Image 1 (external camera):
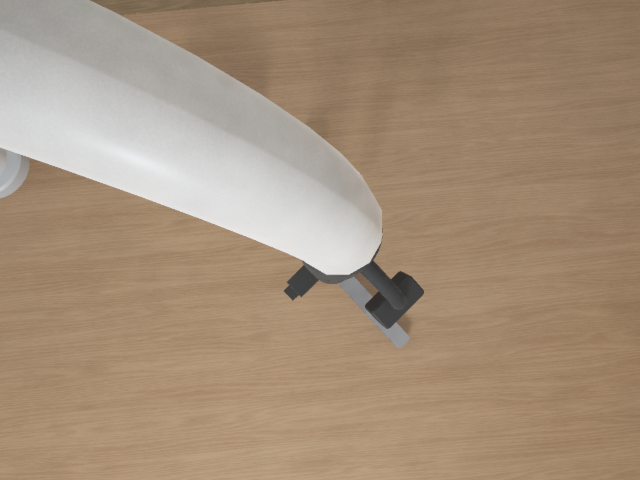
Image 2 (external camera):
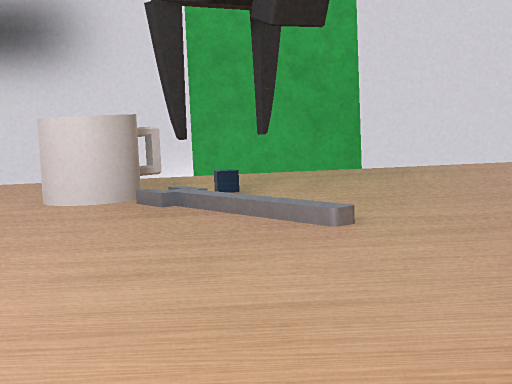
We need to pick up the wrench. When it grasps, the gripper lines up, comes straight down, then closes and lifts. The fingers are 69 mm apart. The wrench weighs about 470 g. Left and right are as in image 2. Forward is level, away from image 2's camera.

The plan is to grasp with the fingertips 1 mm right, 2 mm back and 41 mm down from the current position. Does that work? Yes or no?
No
